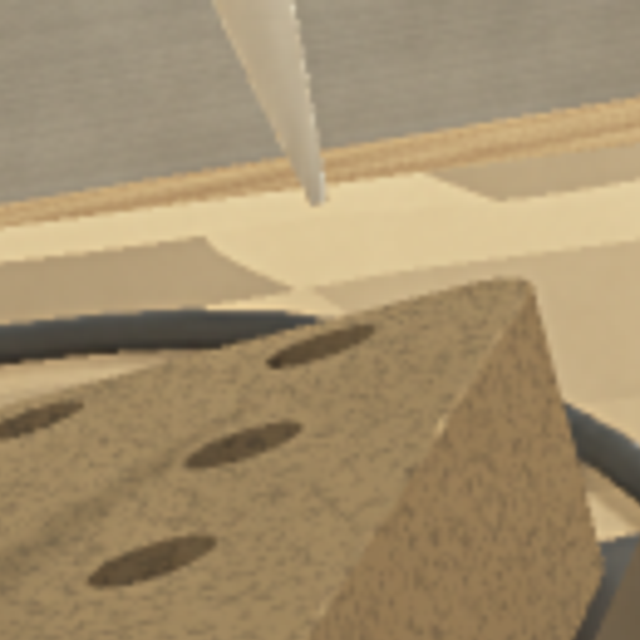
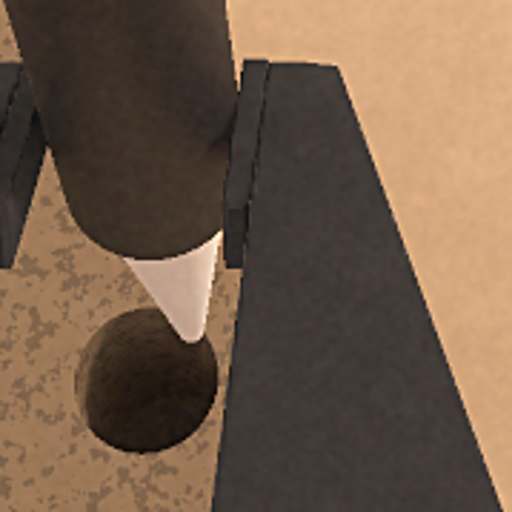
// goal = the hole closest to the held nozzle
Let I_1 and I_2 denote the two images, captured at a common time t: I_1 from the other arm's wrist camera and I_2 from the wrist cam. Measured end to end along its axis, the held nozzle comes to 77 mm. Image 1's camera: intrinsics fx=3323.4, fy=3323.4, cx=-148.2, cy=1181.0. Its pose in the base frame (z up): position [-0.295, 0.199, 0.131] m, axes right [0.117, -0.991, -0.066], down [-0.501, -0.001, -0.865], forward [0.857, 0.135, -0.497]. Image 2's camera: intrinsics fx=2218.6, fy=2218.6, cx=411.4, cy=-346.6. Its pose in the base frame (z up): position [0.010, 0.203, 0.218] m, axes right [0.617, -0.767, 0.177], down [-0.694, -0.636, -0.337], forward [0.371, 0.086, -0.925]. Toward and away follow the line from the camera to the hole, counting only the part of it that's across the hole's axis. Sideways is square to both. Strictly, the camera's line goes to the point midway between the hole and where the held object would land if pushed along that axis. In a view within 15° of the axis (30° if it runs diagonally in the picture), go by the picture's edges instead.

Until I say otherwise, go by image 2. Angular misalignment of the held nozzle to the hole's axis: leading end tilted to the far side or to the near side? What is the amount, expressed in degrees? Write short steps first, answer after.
If it were straight, the held nozzle would be seen about 17° from end-on
It's seen about 20° from end-on
Its back end leans 20 - 17 = 3° to the far side, so its leading end points to the near side
Final answer: 3° to the near side
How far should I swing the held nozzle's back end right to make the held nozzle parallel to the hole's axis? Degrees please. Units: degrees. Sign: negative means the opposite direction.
-1
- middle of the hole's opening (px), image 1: (320, 346)
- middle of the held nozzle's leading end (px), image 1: (319, 203)
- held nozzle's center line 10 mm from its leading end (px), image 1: (286, 99)
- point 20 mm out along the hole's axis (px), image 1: (262, 140)
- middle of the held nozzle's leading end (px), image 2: (191, 329)
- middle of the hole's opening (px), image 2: (146, 379)
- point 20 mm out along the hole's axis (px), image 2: (117, 301)
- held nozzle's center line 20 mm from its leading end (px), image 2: (166, 219)
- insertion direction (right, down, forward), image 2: [0.00, 0.54, 0.84]
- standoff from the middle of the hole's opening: 12.3 mm
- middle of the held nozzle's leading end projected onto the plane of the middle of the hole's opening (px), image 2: (204, 375)
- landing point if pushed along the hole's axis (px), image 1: (354, 329)
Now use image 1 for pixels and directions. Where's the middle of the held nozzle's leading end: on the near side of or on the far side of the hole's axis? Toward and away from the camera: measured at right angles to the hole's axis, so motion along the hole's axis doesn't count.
far side
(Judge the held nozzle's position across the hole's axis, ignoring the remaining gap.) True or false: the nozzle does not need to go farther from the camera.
True
